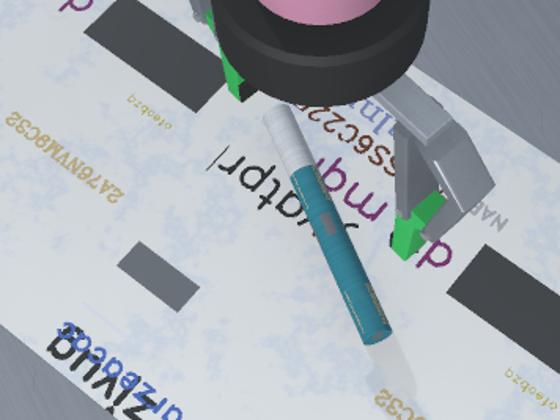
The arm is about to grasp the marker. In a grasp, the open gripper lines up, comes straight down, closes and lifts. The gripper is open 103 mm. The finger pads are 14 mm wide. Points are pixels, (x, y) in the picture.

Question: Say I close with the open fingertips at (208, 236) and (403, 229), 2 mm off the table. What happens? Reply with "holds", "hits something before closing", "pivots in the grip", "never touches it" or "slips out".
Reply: holds
